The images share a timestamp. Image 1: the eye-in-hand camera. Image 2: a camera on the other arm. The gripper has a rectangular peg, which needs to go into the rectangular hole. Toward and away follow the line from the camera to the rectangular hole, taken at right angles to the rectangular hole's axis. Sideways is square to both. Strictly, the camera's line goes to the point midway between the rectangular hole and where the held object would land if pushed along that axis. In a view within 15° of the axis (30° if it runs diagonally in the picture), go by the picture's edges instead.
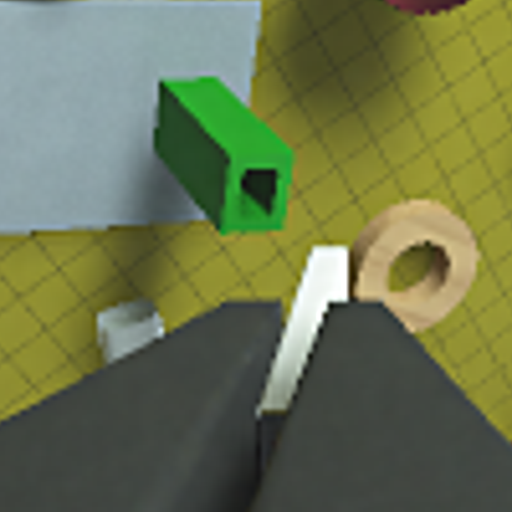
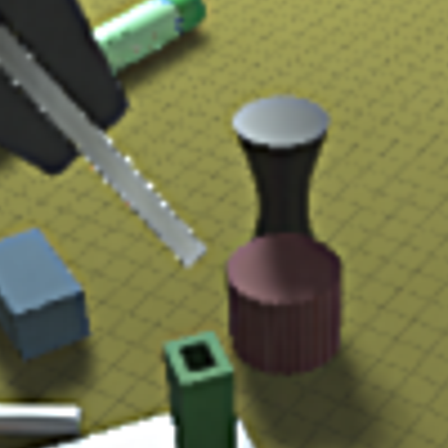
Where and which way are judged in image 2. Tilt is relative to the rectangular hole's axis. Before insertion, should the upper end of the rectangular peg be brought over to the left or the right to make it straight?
right
